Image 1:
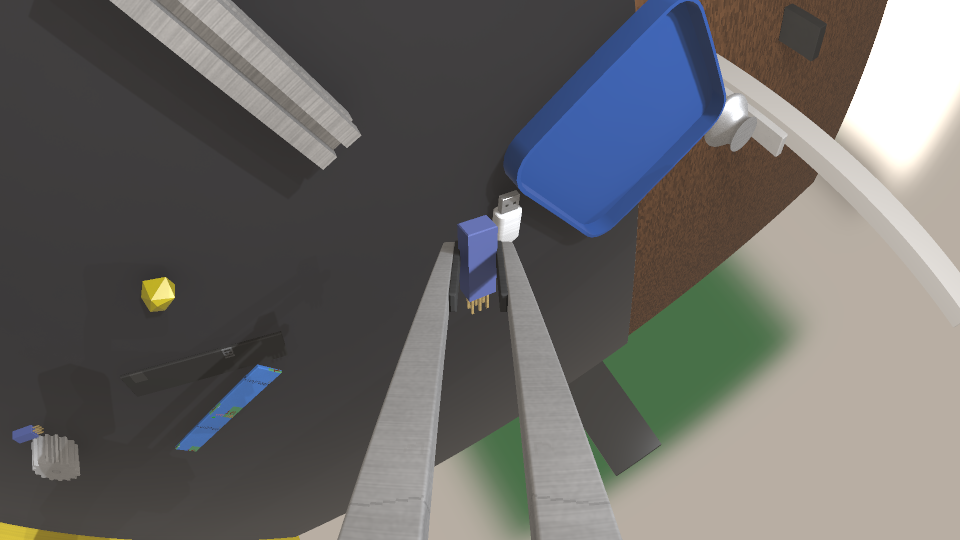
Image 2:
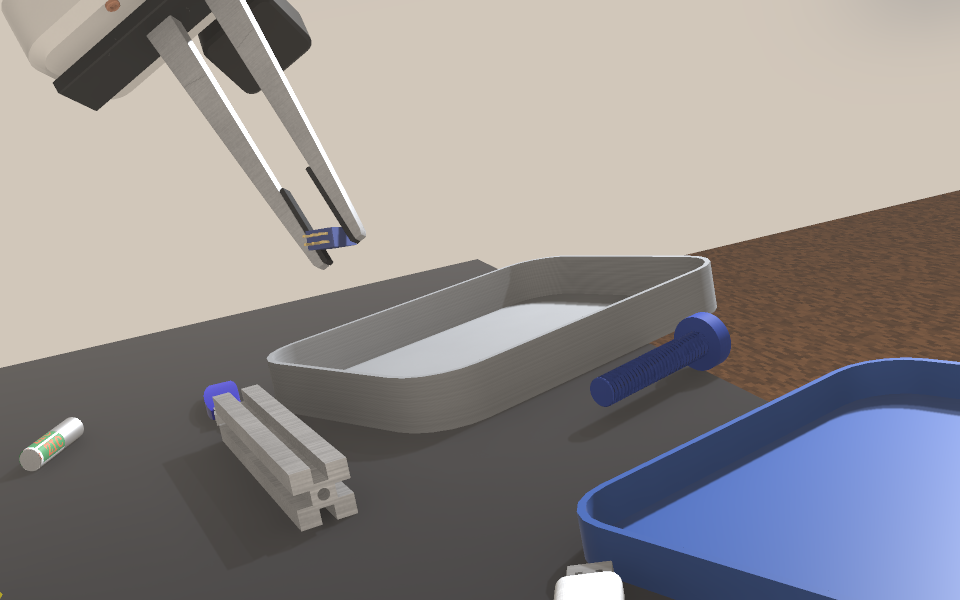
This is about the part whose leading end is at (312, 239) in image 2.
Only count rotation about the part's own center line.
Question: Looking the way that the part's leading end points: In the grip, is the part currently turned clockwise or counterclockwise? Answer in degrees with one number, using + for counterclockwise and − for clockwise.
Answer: 28.4
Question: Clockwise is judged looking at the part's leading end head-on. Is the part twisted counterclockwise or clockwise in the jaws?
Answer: clockwise
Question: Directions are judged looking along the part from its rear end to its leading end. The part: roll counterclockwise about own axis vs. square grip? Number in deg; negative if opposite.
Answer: 28.4
